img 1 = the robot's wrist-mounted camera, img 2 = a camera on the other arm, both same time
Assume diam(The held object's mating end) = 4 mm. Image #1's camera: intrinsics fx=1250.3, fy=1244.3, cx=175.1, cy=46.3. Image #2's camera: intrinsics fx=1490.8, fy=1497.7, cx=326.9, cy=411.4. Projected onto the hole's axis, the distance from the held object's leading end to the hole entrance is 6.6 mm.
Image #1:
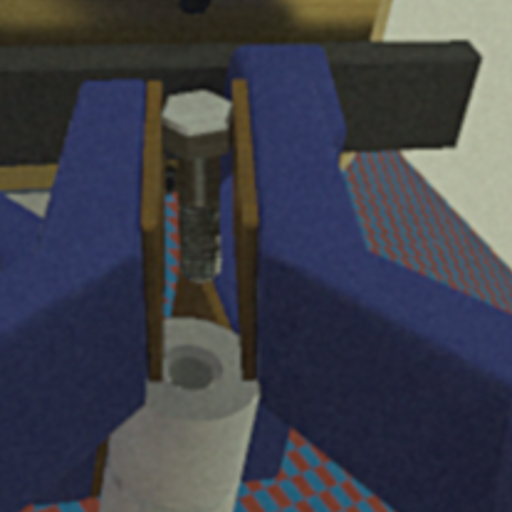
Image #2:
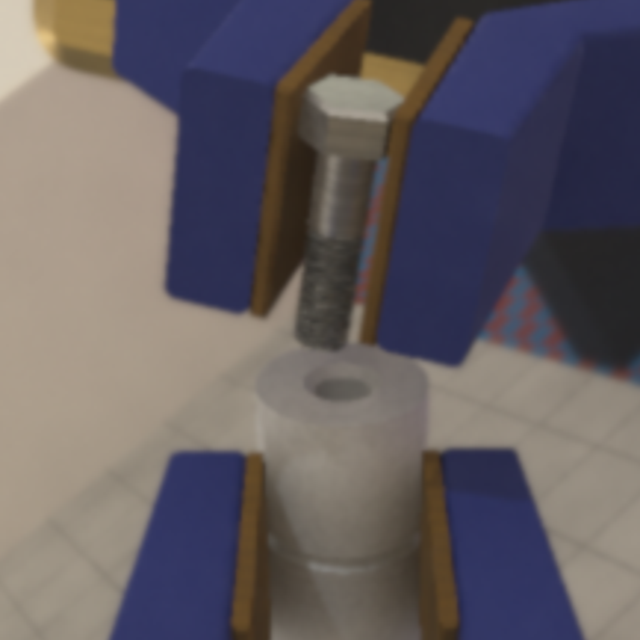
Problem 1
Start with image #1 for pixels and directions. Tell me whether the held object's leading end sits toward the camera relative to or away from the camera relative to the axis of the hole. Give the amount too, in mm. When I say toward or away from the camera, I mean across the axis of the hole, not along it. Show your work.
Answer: Image #1: tip at (200, 269), hole at (191, 367)
Image #2: tip at (320, 339), hole at (342, 382)
Let g be the gap along the axis, d the offset away from image #1's camera, and s the offset to the right in image #1
s ≈ -0.9 mm
In image #1 it looks 8.9 mm out along the axis: 0.72 g + 0.69 d = 8.9
In image #2 it looks 2.9 mm out along the axis: 0.88 g - 0.45 d + 0.18 s = 2.9
Solving: g = 6.6 mm, d = 6.0 mm
So: away, 6.0 mm
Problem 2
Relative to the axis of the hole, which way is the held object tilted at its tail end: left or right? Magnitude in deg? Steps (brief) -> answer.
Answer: Tip at (200, 269)
10 mm back along its center line: (198, 182)
If it were straight, that would be at (215, 183)
The difference has a component of 16.9 px left
At about 11.16 px/mm, that's 16.9 / 11.16 = 1.5 mm
Its tail end leans asin(1.5 / 10) = 9° that way, so its tip points right
So: left, 9°
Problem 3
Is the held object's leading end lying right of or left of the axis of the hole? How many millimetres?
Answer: left, 0.9 mm
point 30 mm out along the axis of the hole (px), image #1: (242, 94)
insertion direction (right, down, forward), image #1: [-0.13, 0.86, 0.49]
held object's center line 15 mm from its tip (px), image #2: (350, 135)
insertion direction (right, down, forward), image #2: [0.02, 0.87, 0.50]
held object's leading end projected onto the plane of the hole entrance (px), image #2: (322, 422)
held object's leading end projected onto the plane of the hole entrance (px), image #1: (190, 321)
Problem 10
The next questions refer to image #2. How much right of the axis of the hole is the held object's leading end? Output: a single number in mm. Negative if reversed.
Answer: -1.5
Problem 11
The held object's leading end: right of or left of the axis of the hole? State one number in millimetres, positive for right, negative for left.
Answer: -1.5
